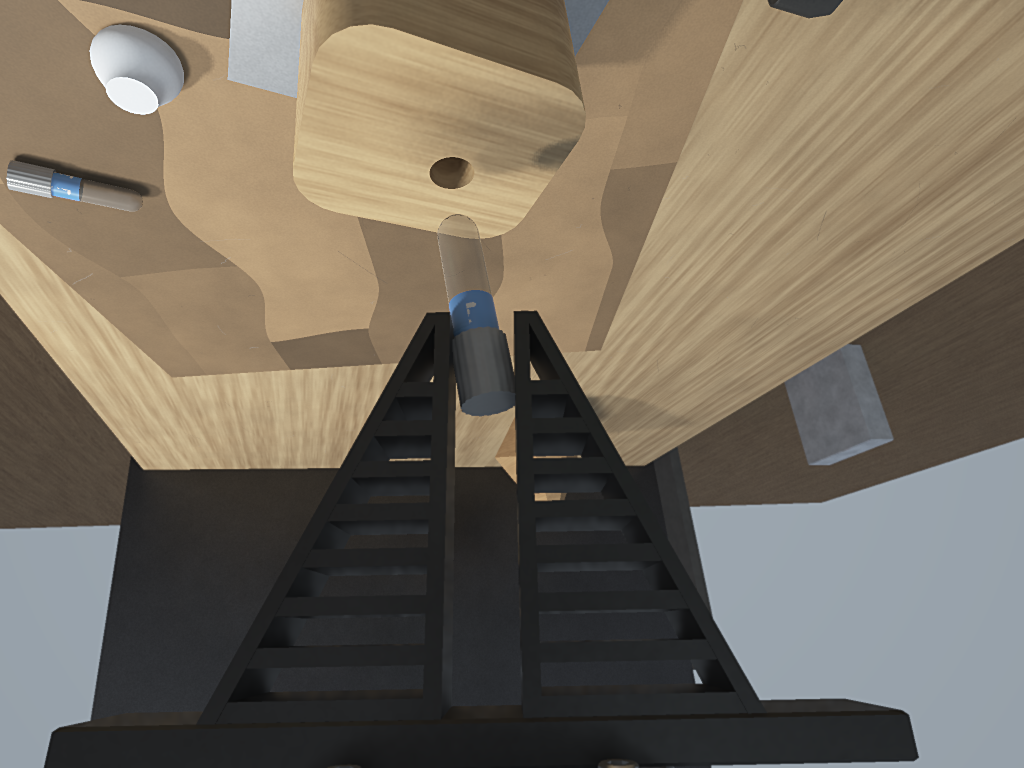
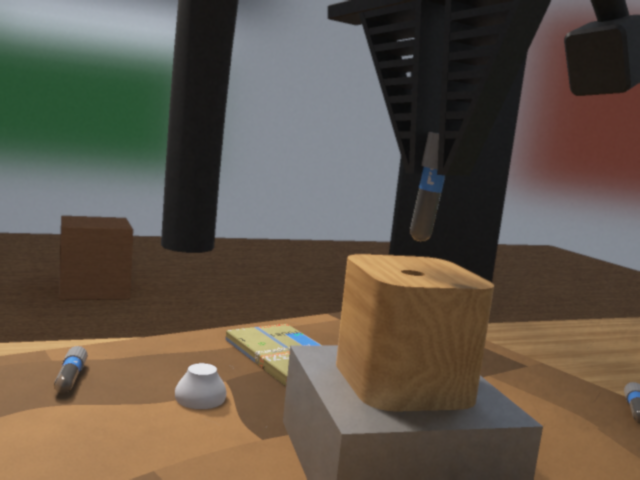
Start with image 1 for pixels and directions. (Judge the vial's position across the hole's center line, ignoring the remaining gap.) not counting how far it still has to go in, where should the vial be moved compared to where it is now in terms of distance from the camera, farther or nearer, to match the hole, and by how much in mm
farther, 1 mm

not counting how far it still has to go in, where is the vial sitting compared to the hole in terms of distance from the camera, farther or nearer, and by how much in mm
nearer, 1 mm

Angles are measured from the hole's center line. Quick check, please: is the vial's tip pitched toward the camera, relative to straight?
No

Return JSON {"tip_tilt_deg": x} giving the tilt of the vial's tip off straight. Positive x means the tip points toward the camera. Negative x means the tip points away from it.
{"tip_tilt_deg": -1.8}

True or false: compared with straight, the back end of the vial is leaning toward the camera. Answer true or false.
true

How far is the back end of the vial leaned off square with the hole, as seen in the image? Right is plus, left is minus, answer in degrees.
5.3°

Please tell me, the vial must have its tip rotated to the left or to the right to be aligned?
To the right.
